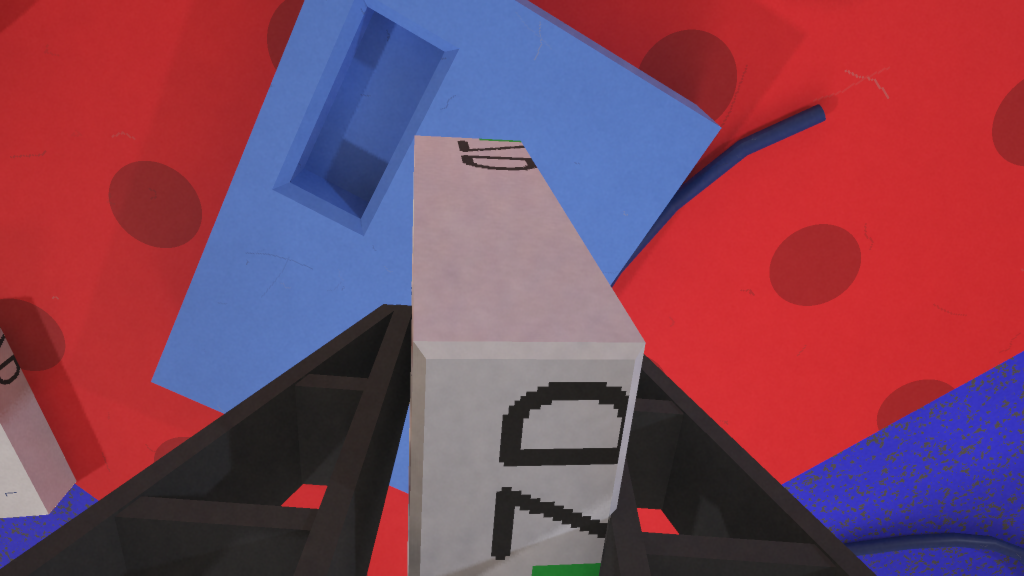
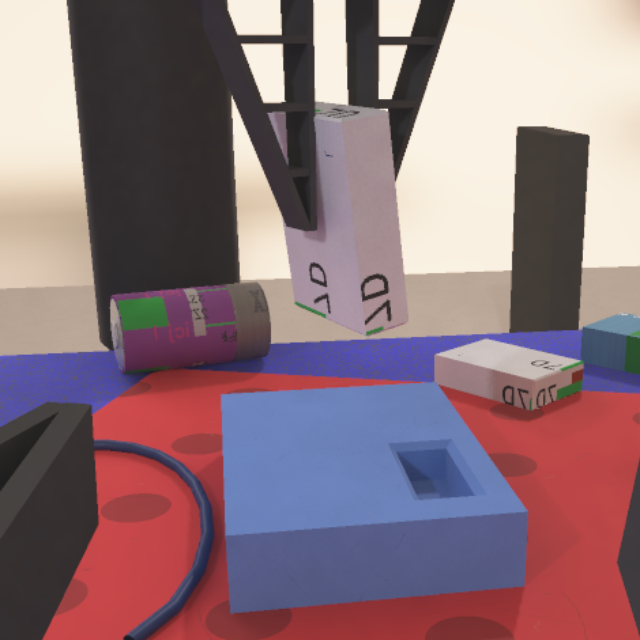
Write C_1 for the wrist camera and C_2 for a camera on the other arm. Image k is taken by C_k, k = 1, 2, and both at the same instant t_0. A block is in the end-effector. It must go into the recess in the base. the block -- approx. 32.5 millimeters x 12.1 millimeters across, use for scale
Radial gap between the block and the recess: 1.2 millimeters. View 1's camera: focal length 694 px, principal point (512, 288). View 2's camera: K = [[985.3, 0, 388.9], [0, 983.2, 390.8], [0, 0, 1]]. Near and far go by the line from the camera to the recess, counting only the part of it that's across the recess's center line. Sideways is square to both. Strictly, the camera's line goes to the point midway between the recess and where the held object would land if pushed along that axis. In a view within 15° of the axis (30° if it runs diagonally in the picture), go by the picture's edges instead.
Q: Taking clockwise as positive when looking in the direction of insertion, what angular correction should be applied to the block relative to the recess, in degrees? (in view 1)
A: 25°
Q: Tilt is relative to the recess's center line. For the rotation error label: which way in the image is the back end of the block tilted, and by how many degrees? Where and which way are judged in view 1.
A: Right, 6°
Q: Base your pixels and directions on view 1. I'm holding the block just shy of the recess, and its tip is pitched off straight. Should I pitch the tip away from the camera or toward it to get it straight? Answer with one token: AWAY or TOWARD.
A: TOWARD
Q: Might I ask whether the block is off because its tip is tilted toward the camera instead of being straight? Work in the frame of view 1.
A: No
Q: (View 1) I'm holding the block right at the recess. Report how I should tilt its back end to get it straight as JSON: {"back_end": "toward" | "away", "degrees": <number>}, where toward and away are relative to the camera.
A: {"back_end": "away", "degrees": 5}
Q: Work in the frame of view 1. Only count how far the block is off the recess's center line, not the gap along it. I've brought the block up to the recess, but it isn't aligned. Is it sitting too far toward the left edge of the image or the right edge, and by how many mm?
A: The right edge, 22 mm
